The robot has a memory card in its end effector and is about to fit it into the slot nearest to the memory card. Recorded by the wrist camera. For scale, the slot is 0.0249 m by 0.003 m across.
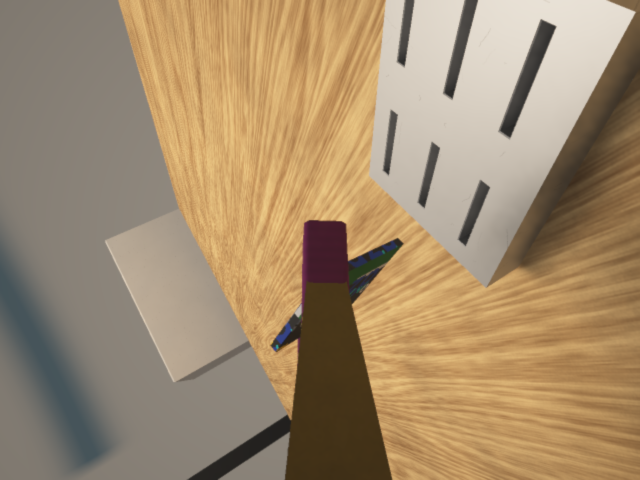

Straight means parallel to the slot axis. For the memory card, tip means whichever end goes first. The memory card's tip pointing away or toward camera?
away
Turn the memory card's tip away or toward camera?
toward
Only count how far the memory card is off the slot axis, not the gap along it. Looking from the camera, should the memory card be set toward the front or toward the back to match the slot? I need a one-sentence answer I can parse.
It should be set toward the front.
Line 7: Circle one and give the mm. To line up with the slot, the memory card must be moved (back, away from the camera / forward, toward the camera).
Forward, toward the camera, 1.6 mm
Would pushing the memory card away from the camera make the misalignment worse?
Yes
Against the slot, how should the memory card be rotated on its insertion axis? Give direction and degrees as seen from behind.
Anticlockwise 9°
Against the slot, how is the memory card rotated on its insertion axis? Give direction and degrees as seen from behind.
Clockwise 9°
